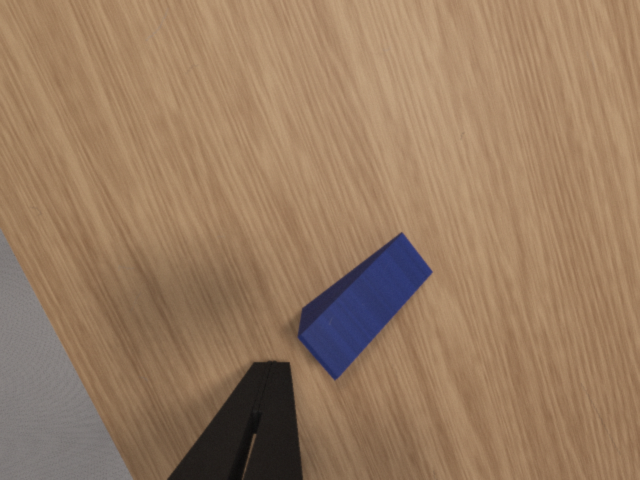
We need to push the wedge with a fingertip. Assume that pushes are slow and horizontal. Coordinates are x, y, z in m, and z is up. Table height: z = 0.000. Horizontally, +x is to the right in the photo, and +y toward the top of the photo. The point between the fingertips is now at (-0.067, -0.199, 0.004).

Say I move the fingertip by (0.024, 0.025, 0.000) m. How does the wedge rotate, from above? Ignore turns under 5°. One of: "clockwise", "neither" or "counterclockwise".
neither
